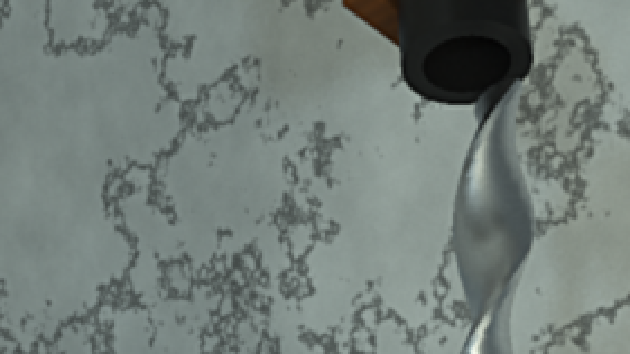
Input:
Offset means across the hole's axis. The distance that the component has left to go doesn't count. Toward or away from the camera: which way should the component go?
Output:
Toward the camera

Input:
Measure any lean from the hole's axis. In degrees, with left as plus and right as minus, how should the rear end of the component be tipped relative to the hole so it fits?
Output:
-6.5°

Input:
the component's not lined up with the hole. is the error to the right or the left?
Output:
to the right

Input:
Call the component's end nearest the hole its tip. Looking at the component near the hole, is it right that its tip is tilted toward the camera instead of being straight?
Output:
Yes

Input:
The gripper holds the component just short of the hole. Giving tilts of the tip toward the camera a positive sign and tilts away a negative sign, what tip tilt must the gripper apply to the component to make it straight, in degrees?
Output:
-2.9°

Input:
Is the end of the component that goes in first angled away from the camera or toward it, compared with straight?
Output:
toward
